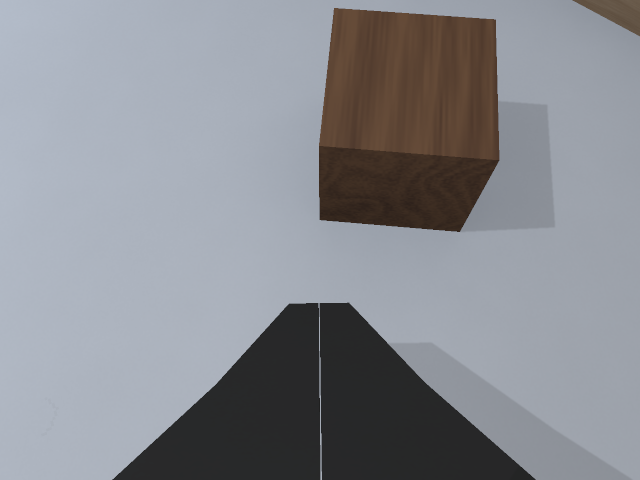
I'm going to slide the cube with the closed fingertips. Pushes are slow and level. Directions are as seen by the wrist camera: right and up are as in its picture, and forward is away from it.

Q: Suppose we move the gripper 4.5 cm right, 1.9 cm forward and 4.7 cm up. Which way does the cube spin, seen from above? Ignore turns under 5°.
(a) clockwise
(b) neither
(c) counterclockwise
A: c

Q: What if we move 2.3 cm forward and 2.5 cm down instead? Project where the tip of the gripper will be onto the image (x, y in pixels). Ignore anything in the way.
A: [319, 402]

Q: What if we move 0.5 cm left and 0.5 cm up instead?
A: [295, 295]
